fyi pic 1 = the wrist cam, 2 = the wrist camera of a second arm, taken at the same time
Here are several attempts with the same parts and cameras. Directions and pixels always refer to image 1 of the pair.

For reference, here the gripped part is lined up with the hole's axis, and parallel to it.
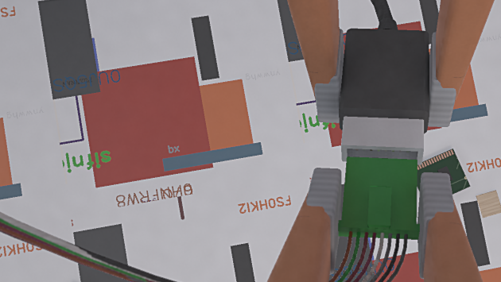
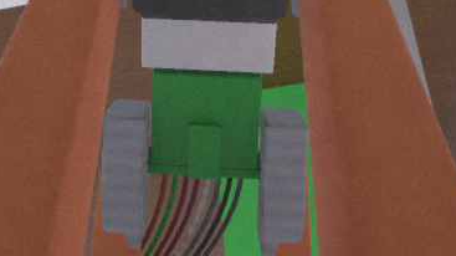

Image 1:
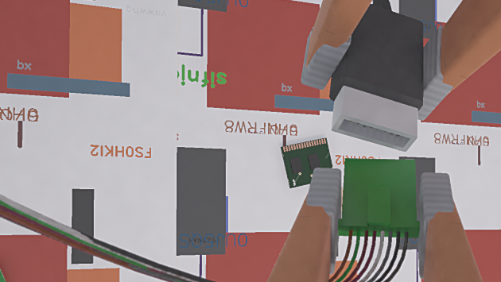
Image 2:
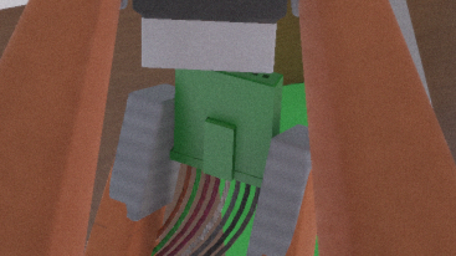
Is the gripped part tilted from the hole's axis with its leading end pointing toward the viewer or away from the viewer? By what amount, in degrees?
Away, 3 degrees
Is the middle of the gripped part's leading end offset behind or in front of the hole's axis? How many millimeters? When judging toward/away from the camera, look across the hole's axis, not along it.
Behind, 6 mm
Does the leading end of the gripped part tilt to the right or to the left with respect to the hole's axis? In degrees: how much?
Left, 1 degree
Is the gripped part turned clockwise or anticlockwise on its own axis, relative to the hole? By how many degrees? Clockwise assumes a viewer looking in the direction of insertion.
Anticlockwise, 22 degrees
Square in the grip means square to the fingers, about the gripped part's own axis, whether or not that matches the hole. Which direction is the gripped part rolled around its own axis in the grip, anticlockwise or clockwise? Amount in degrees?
0 degrees
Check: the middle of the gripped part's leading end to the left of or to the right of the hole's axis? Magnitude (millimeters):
Right, 2 mm
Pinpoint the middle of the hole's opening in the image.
(374, 133)

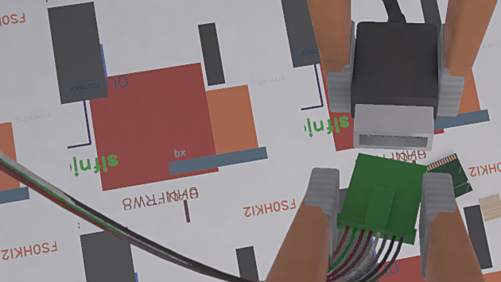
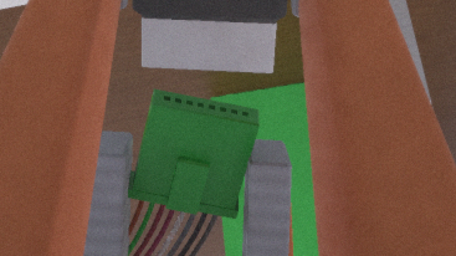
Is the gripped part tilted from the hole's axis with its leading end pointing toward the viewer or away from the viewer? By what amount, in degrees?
0 degrees
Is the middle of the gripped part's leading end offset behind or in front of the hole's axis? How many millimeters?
In front, 2 mm
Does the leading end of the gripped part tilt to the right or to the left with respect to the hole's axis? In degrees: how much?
Right, 10 degrees
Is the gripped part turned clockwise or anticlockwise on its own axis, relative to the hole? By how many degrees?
0 degrees
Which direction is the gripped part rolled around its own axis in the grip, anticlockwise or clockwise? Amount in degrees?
0 degrees
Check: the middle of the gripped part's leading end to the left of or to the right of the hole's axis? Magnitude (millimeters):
0 mm
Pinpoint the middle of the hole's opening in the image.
(392, 141)

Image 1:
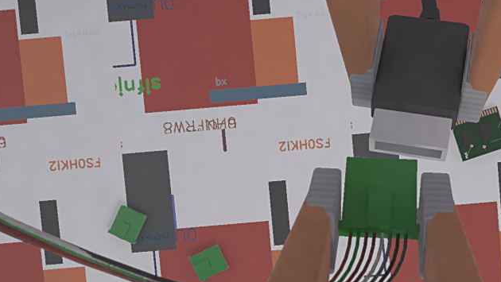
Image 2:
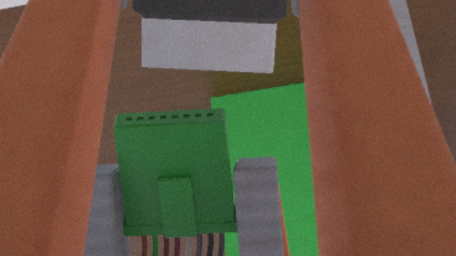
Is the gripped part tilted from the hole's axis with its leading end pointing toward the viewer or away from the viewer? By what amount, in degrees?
Away, 8 degrees
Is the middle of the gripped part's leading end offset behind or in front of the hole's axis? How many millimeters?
In front, 6 mm
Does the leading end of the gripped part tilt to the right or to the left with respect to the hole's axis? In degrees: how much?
Left, 7 degrees
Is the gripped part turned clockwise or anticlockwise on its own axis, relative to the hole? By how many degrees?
0 degrees
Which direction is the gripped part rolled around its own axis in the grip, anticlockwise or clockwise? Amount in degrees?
0 degrees
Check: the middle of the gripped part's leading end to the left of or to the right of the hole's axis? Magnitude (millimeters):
Left, 6 mm
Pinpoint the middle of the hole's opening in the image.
(407, 149)

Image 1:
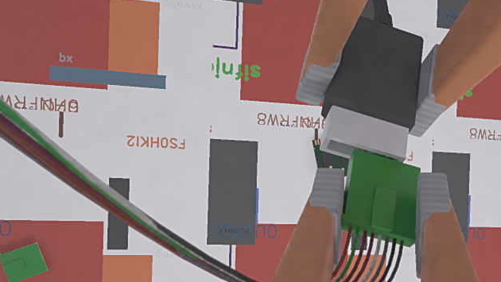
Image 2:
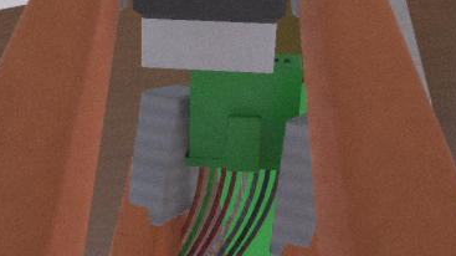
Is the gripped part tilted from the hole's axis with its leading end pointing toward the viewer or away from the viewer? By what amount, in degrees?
0 degrees
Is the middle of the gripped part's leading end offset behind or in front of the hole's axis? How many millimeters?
Behind, 2 mm
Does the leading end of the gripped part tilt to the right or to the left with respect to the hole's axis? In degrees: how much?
0 degrees
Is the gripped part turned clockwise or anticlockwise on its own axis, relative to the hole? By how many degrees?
0 degrees
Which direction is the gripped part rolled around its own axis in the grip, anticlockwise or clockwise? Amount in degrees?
Clockwise, 19 degrees
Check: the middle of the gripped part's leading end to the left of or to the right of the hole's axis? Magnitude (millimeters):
Right, 6 mm
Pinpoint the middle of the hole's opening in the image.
(362, 154)

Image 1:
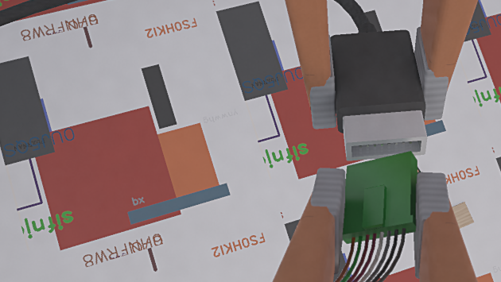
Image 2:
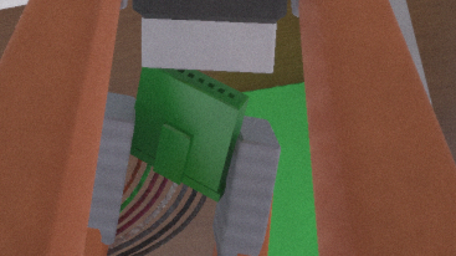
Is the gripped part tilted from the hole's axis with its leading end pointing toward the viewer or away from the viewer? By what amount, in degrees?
Toward, 3 degrees
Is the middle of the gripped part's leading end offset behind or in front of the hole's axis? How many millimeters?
0 mm
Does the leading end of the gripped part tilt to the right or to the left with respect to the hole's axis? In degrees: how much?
Right, 9 degrees
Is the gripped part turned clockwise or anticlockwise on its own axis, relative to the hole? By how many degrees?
Anticlockwise, 26 degrees
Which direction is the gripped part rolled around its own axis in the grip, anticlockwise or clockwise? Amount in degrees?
Anticlockwise, 26 degrees
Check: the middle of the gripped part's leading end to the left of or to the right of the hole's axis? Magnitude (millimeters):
Left, 2 mm
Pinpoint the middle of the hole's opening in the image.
(386, 148)
